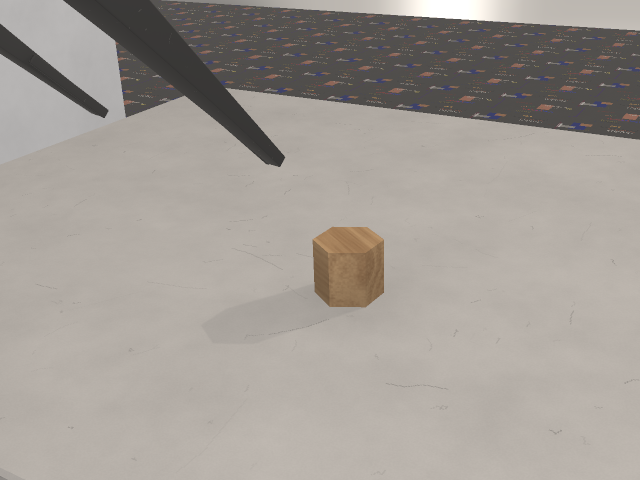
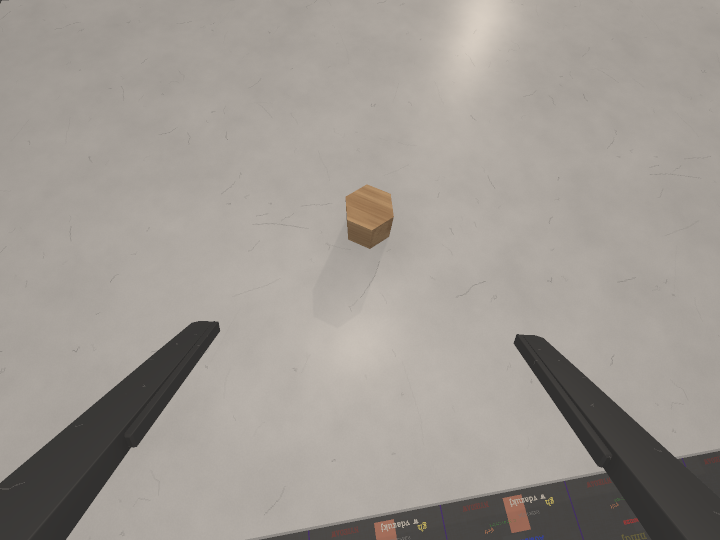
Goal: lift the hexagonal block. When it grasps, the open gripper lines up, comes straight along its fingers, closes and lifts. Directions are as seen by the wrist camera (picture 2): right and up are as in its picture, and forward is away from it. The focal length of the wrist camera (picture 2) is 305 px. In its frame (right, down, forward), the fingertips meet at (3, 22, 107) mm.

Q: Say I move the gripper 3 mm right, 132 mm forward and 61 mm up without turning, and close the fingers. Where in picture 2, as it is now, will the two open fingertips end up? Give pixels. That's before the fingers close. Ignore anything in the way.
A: (301, 216) and (433, 222)

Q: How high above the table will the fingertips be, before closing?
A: 15 mm

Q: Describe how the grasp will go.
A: It's held firmly, and lifts cleanly.

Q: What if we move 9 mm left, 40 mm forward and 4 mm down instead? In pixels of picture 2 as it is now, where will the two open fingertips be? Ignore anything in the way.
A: (239, 318) and (454, 327)

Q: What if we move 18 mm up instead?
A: (220, 274) and (514, 287)
